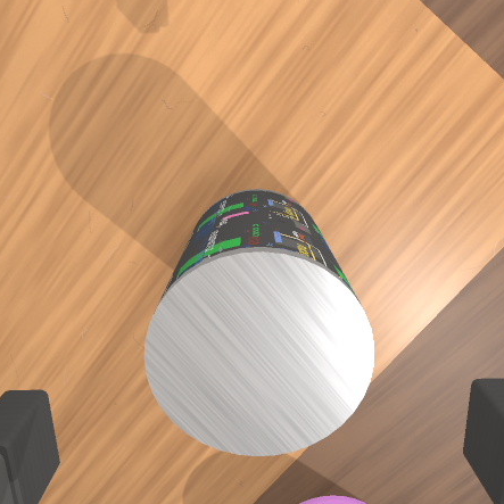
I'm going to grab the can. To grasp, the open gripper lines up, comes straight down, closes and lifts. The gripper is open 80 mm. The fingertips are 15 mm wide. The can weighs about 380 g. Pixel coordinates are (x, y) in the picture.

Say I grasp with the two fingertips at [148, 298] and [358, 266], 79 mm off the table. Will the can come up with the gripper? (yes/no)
yes
